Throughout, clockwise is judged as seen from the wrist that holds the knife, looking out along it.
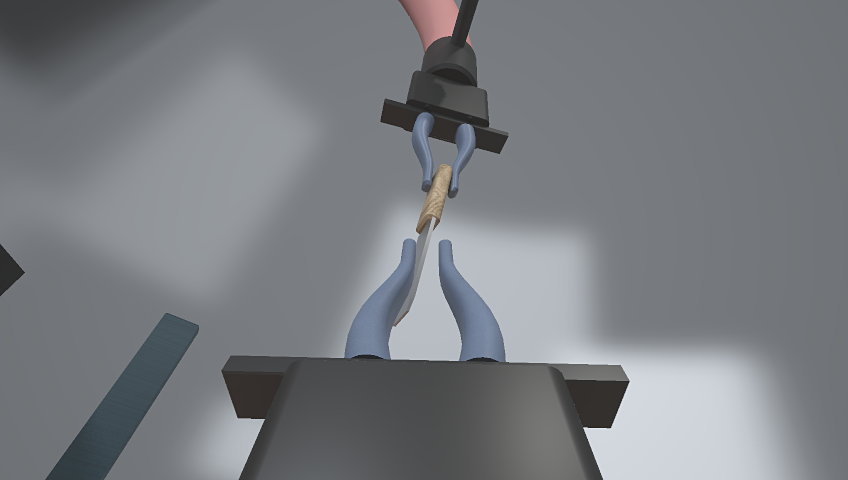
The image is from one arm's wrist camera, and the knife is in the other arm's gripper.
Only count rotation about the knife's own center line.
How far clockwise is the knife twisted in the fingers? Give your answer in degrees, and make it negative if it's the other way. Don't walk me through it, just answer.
-10.9

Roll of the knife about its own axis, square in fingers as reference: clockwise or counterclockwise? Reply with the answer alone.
counterclockwise
